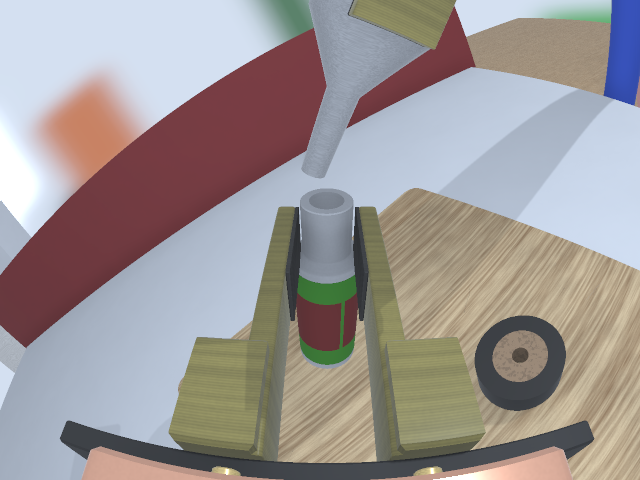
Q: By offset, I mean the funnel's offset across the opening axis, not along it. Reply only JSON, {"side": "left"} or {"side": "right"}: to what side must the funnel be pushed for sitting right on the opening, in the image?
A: {"side": "right"}
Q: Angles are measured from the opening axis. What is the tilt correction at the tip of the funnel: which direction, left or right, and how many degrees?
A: Right, 20°
